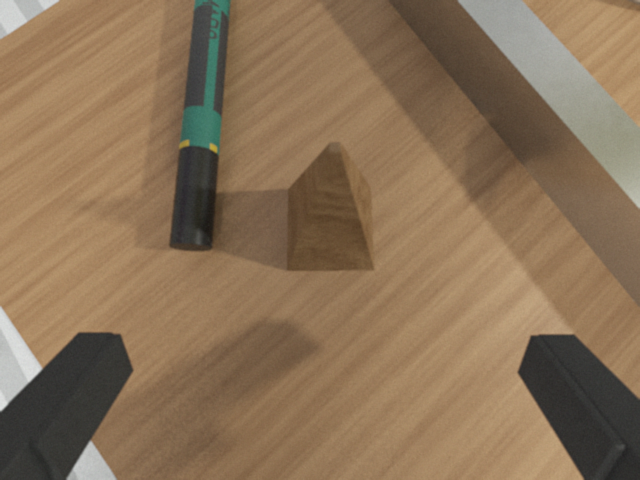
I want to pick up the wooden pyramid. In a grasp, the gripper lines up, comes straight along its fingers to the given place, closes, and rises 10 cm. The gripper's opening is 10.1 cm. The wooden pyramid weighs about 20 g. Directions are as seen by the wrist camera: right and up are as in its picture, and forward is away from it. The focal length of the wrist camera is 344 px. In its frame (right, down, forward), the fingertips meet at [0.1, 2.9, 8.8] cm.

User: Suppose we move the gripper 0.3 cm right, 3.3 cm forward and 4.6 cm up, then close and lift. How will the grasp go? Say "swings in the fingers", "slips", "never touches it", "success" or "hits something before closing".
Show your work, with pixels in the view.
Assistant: Open fingertips: [187, 191] and [473, 191]
Their height above the table: 2.7 cm
Way in: clear.
The fingers overlap it by 2.7 cm from their tips.
Width at the pads: 2.4 cm
Once gripped, the pads press on it about 15° from head-on.
Weight: about 20 g
Center of mass: [330, 215]
The pads can hold that.
Answer: success

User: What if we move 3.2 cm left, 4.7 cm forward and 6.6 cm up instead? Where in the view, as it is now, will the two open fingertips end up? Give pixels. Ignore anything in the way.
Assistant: [113, 145] and [370, 144]
